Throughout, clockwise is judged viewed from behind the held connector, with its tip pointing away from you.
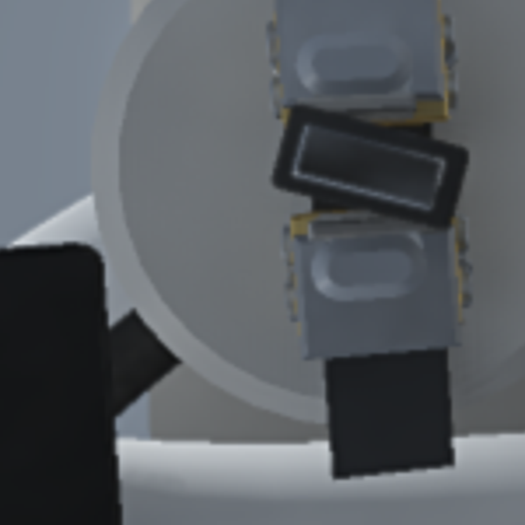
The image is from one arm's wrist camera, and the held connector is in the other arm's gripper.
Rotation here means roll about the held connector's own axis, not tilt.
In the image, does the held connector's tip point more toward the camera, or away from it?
Toward
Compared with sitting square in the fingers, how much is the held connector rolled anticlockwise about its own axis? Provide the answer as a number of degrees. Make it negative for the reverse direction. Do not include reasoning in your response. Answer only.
18.5
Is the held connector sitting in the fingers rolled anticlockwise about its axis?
Yes
